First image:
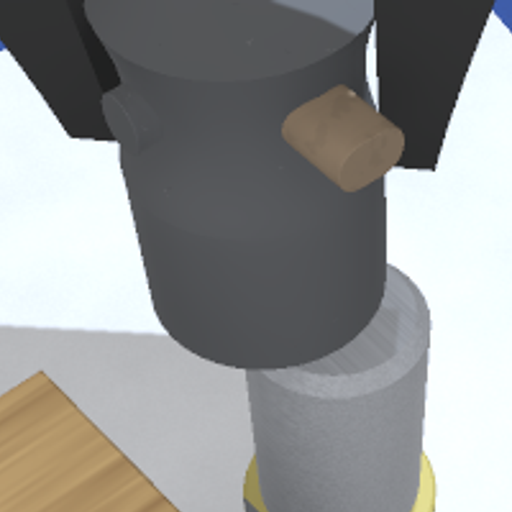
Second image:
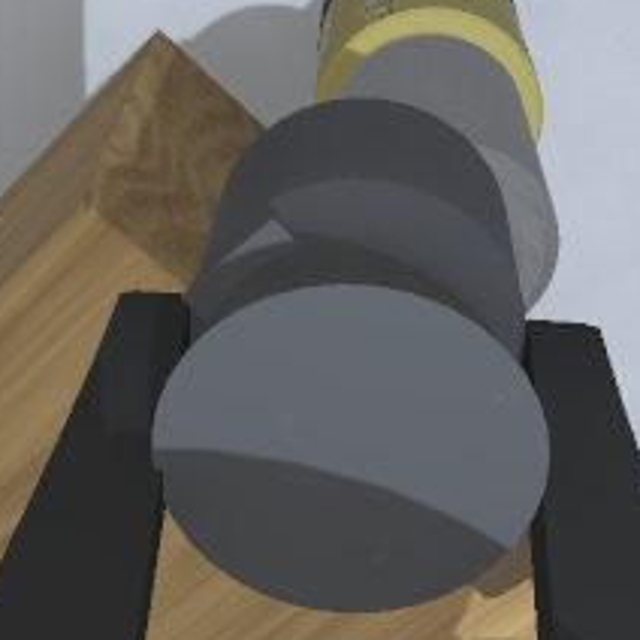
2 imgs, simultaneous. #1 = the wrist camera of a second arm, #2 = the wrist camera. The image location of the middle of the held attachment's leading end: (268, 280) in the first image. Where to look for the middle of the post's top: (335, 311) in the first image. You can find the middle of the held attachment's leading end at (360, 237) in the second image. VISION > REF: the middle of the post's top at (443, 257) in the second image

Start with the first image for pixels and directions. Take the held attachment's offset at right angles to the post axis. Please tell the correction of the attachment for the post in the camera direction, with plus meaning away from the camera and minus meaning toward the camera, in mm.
-4.3 mm
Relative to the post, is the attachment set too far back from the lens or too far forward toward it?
Too far back from the lens, 4.3 mm.
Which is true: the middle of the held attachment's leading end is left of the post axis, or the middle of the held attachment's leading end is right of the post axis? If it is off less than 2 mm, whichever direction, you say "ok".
left
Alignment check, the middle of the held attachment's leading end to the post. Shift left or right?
right
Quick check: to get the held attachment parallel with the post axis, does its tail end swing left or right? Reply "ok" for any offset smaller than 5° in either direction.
ok
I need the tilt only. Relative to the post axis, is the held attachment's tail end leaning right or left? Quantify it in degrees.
left, 1°
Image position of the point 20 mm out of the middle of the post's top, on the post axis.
(332, 193)
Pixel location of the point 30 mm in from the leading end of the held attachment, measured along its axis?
(245, 82)
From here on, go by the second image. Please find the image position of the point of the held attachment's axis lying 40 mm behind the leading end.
(348, 448)
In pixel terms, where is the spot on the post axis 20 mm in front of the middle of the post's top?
(454, 353)
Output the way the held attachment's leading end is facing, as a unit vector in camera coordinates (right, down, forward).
[0.08, -0.50, 0.86]
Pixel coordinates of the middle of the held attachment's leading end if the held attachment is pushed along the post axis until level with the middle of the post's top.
(360, 230)
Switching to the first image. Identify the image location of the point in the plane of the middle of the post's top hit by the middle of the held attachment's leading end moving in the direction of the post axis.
(269, 290)
